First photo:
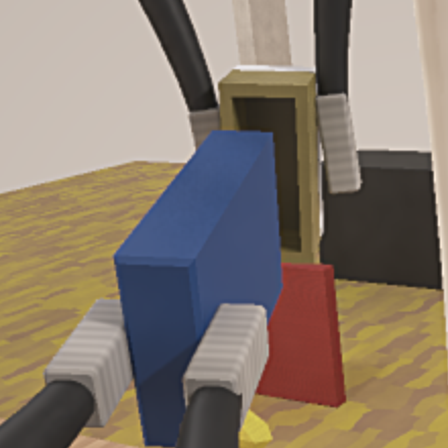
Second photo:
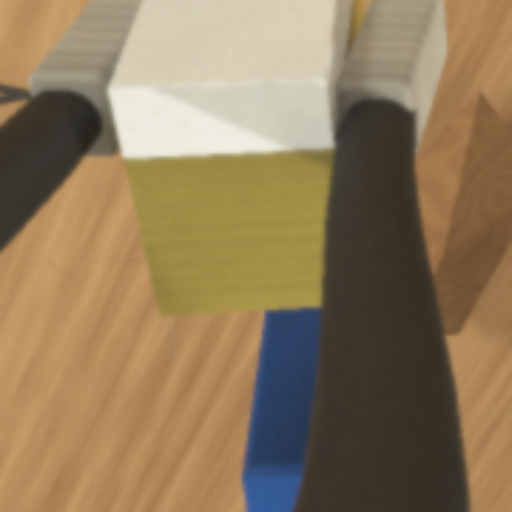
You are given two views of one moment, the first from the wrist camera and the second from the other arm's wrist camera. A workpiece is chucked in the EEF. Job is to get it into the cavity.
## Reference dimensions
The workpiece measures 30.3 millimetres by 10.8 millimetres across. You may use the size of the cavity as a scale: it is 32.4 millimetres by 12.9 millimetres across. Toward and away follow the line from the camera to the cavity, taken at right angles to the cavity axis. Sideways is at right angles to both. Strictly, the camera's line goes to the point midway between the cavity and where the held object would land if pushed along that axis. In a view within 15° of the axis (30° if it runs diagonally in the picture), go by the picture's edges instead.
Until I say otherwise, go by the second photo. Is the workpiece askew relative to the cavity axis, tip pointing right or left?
Right
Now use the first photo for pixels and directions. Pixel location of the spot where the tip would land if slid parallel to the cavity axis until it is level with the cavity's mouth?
[267, 178]
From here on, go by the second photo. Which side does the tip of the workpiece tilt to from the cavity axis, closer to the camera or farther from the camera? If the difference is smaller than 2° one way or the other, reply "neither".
Closer
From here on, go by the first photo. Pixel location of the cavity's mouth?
[267, 177]
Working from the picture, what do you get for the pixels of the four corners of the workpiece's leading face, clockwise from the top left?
[218, 133], [269, 135], [279, 281], [232, 279]
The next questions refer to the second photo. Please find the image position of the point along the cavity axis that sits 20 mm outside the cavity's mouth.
[299, 335]
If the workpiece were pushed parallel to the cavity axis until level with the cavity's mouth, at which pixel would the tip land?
[277, 192]
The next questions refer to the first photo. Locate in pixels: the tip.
[250, 210]
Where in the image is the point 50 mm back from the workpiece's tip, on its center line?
[182, 333]
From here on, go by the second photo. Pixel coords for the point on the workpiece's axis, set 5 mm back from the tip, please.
[306, 392]
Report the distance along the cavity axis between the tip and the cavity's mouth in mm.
24.6 mm
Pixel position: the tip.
[304, 363]
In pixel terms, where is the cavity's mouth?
[277, 194]
